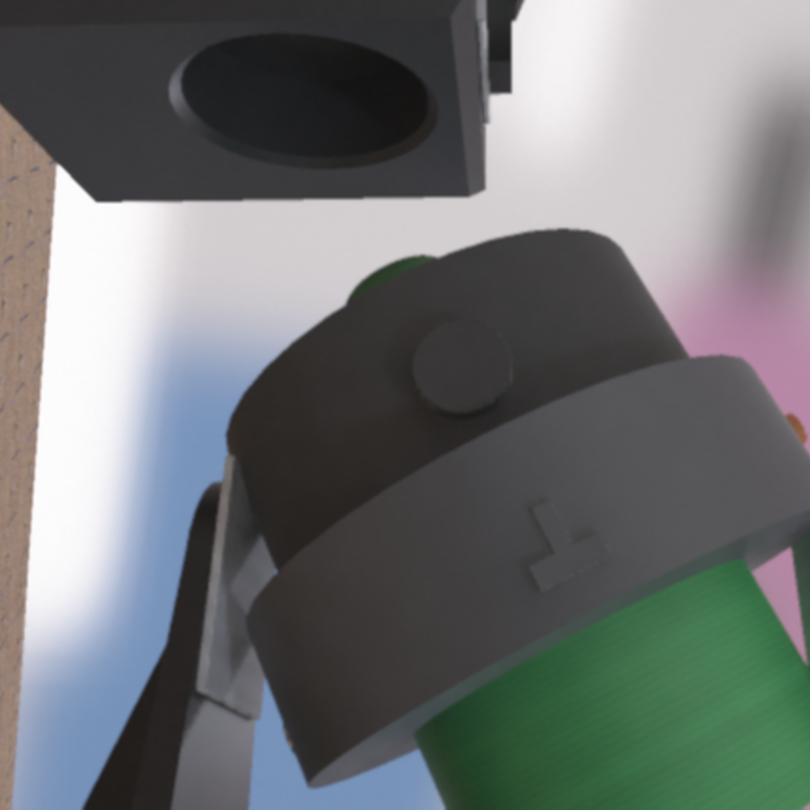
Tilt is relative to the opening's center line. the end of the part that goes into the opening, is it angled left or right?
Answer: left
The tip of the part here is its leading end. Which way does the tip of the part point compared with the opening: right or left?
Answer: Left
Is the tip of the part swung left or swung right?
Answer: It's swung left.
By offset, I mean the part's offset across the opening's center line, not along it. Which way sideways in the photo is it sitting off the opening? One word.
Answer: right
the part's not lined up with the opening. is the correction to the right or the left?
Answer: to the left
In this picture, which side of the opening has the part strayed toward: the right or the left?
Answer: It has strayed toward the right.
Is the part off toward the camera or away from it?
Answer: away
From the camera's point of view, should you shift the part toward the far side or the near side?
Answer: The near side
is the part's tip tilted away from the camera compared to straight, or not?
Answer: yes
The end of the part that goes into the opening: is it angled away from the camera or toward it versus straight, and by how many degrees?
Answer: Away from the camera, 11°
